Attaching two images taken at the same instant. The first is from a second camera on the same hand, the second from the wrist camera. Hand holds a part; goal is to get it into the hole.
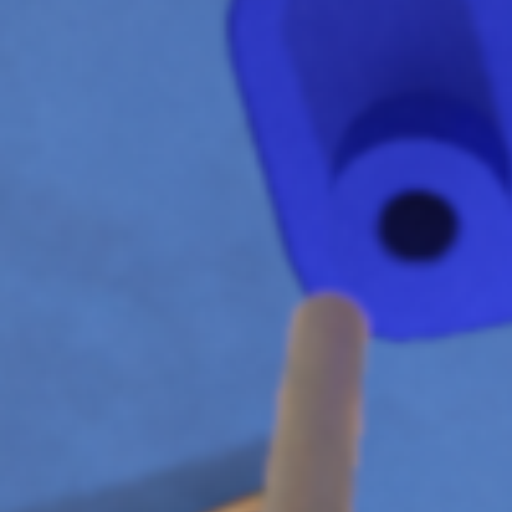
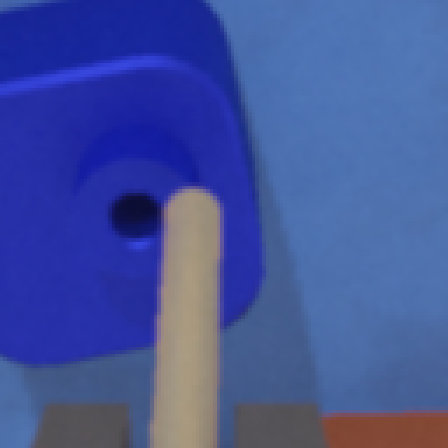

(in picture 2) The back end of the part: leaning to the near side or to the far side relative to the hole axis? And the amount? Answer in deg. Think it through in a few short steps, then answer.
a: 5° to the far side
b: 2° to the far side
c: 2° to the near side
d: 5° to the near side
If it were straight, the part would be seen about 24° from end-on
It's seen about 29° from end-on
Its back end leans 29 - 24 = 5° to the far side, so its tip points to the near side
Answer: a
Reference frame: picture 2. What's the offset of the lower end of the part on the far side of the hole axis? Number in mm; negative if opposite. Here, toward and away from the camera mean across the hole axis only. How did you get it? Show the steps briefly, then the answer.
Picture 2: tip at (193, 211), hole at (136, 218)
Picture 1: tip at (329, 327), hole at (417, 228)
Let g be the gap along the axis, d the offset away from picture 2's camera, and s the offset to the right in picture 2
s ≈ 7.8 mm
In picture 2 it looks -1.3 mm out along the axis: 0.42 g + 0.91 d - 0.03 s = -1.3
In picture 1 it looks 9.8 mm out along the axis: 0.41 g - 0.91 d + 0.09 s = 9.8
Solving: g = 9.7 mm, d = -5.6 mm
Answer: -5.6
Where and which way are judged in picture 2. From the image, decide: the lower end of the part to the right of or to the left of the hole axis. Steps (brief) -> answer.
Tip at (193, 211), hole at (136, 218)
Gap along the axis ≈ 9.9 mm
Pushed straight in, it lands at (192, 182)
Its miss has a component of 56.2 px right
Scale that way ≈ 7.21 px/mm
Offset = 56.2 / 7.21 = 7.8 mm
Answer: Right
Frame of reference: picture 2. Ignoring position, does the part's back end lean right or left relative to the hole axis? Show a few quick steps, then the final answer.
Tip at (193, 211)
50 mm back along its center line: (184, 433)
If it were straight, that would be at (197, 401)
The difference has a component of 12.4 px left
At about 9.13 px/mm, that's 12.4 / 9.13 = 1.4 mm
Its back end leans asin(1.4 / 50) = 2° that way, so its tip points right
Answer: Left
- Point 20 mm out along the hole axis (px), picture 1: (408, 320)
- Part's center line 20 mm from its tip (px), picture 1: (319, 411)
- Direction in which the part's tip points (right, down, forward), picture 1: [0.02, -0.35, 0.94]
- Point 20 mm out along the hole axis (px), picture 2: (133, 282)
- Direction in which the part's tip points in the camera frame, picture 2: [-0.01, -0.50, 0.87]
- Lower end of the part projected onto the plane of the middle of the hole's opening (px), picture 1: (336, 282)
